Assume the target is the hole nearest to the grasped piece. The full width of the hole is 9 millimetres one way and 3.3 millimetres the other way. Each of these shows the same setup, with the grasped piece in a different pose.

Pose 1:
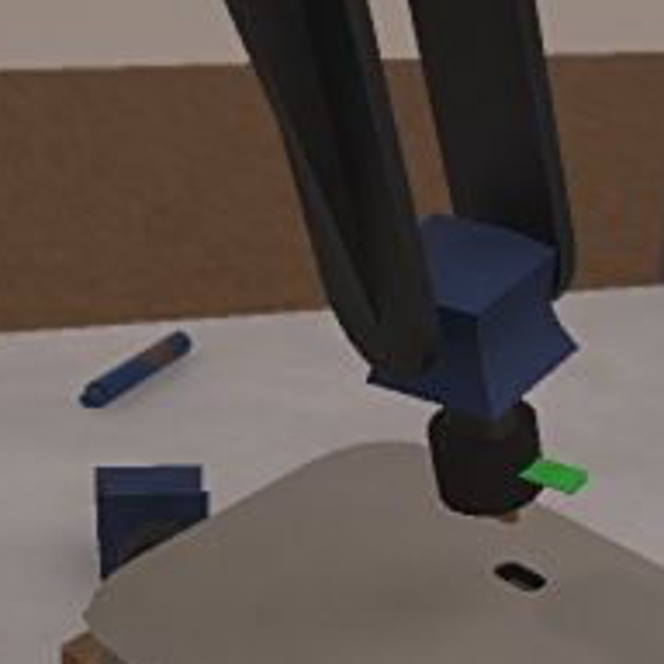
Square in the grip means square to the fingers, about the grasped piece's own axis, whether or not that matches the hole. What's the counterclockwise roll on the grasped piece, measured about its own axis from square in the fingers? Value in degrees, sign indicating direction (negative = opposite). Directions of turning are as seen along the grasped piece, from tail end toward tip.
14
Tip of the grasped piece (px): [496, 514]
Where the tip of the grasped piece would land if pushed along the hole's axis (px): [508, 574]
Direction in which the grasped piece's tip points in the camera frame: [0.17, 0.71, 0.68]

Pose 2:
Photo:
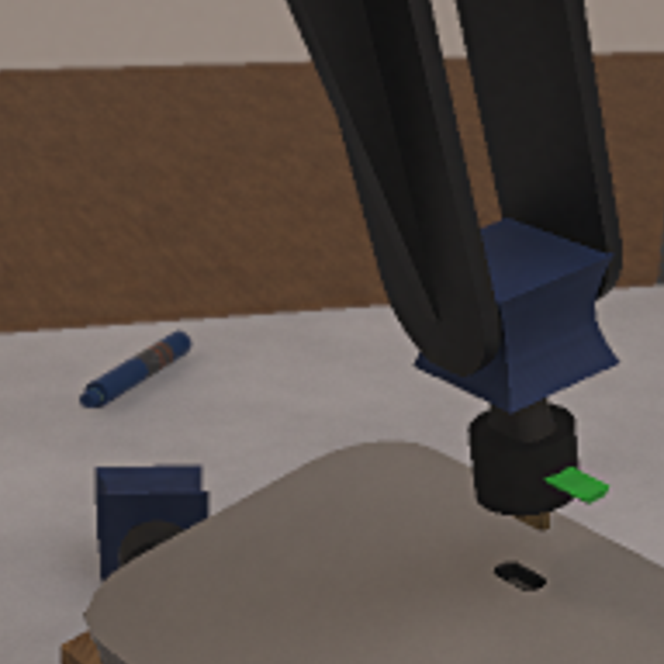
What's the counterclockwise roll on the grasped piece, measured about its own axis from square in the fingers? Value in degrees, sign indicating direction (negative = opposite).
0
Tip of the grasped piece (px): [530, 520]
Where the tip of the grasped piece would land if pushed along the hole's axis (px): [537, 556]
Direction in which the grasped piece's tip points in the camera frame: [0.13, 0.79, 0.60]

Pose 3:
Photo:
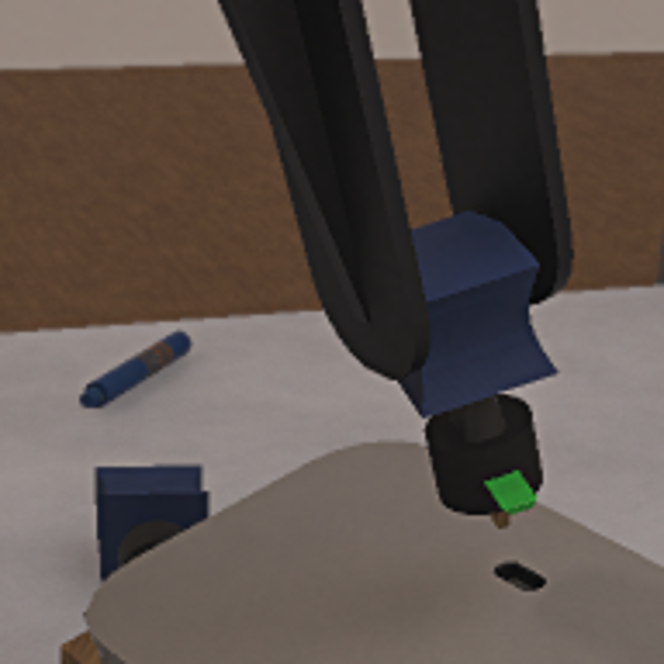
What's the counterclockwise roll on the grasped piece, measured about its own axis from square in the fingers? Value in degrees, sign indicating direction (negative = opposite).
-20
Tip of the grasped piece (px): [497, 515]
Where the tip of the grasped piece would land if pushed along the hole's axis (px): [509, 575]
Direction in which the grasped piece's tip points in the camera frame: [0.21, 0.75, 0.63]

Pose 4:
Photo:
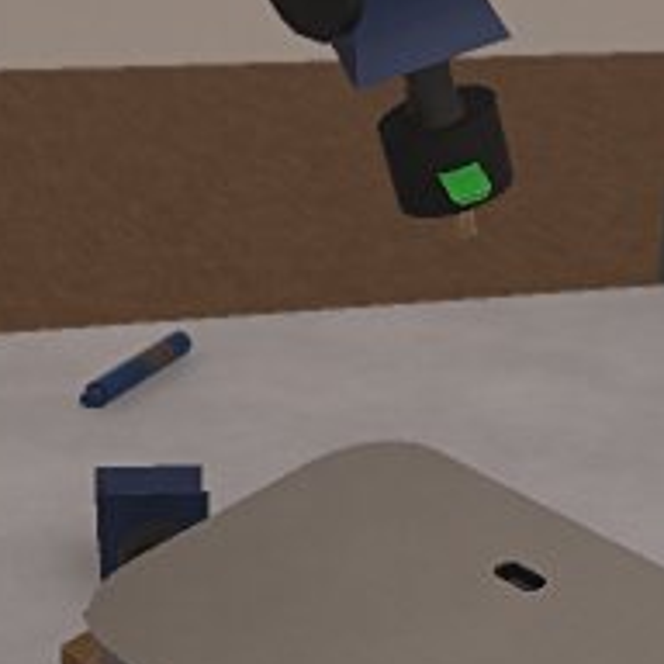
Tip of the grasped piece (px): [466, 227]
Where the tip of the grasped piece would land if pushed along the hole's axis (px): [533, 572]
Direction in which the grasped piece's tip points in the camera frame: [0.26, 0.74, 0.62]

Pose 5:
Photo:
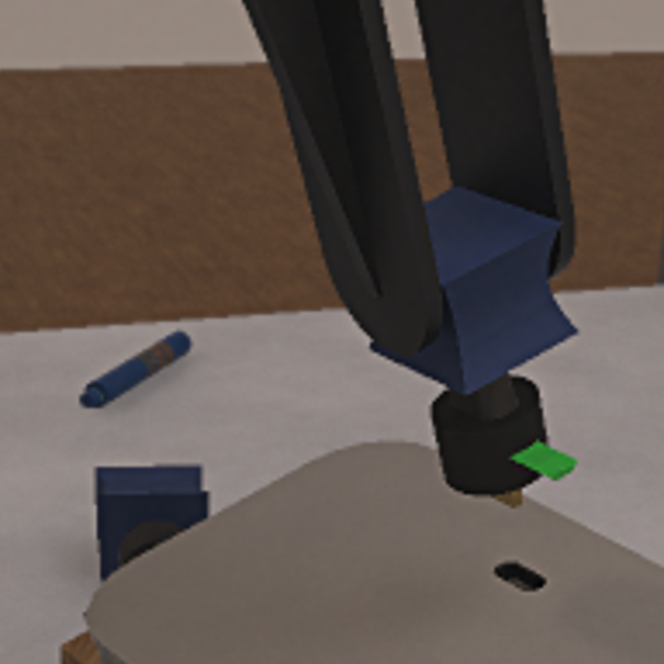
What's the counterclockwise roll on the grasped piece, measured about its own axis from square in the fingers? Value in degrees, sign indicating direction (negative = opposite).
0
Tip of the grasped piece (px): [503, 497]
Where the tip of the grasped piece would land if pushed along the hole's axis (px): [519, 576]
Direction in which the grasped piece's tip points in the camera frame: [0.21, 0.75, 0.63]

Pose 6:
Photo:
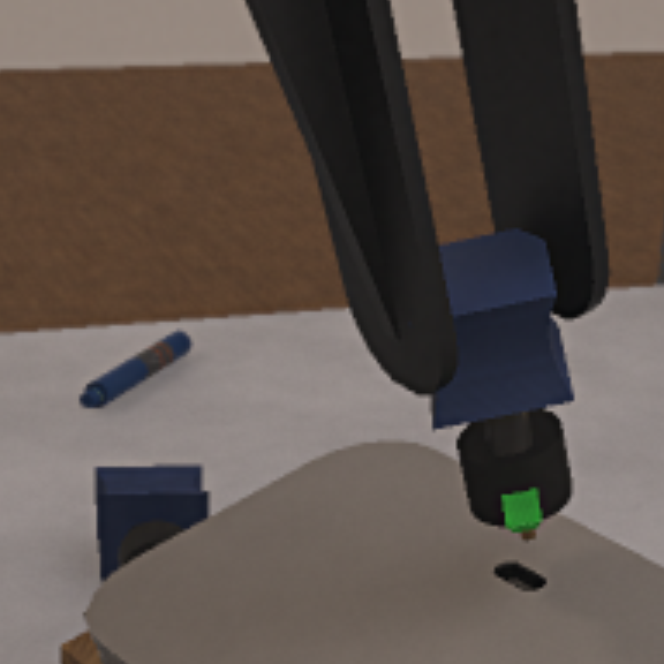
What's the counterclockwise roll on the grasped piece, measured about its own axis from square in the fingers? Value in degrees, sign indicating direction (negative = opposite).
-31
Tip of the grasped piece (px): [527, 526]
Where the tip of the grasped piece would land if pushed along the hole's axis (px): [533, 562]
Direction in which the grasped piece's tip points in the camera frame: [0.21, 0.75, 0.63]

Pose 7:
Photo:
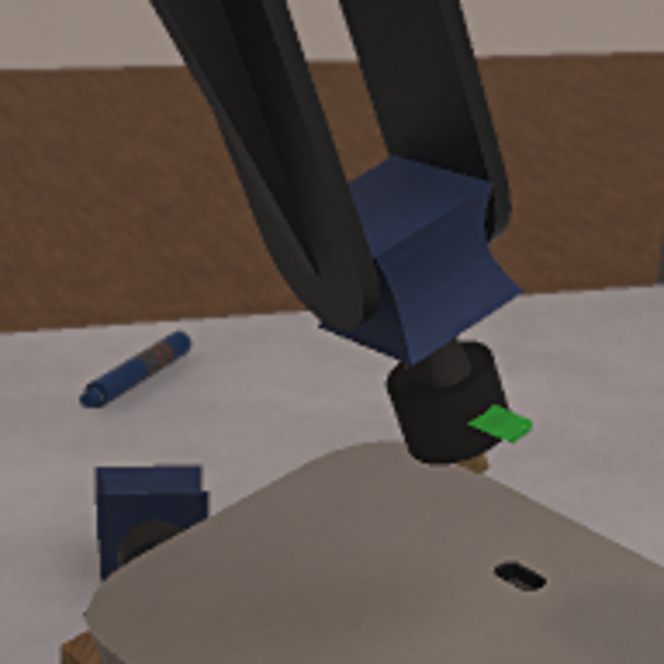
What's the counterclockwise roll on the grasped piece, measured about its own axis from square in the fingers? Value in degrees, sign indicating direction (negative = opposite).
0
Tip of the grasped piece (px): [469, 463]
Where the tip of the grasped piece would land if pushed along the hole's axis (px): [493, 573]
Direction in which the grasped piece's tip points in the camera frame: [0.30, 0.72, 0.63]

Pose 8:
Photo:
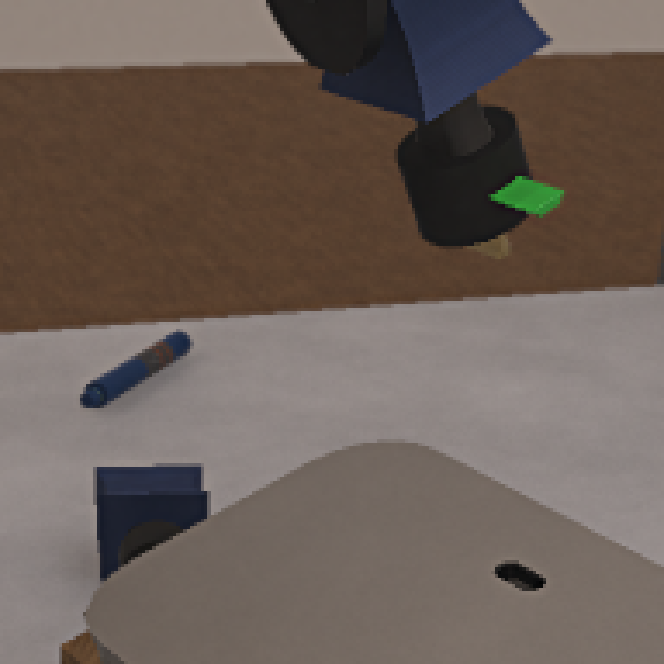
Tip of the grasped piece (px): [488, 249]
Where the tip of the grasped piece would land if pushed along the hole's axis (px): [553, 590]
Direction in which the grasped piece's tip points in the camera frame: [0.30, 0.68, 0.67]
